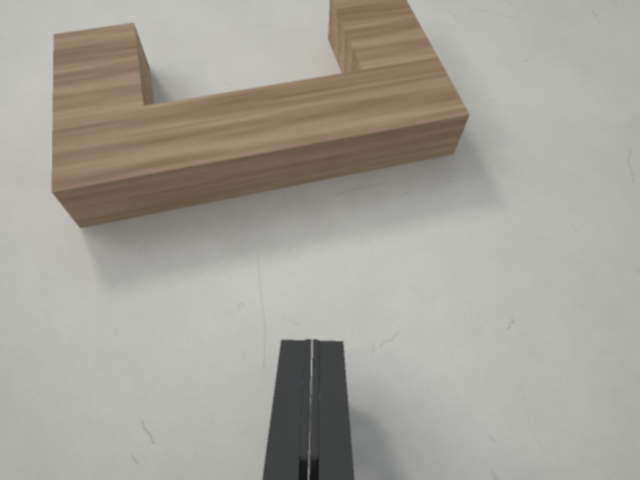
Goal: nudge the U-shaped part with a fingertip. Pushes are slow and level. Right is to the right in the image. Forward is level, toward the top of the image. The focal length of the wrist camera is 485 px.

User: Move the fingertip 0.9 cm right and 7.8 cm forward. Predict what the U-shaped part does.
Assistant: It slides, and turns counterclockwise by about 25° (seen from above).

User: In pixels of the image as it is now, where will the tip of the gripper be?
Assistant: [344, 97]

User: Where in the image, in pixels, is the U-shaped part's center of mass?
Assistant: [259, 109]

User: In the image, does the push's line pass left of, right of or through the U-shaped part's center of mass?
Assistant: Right of it
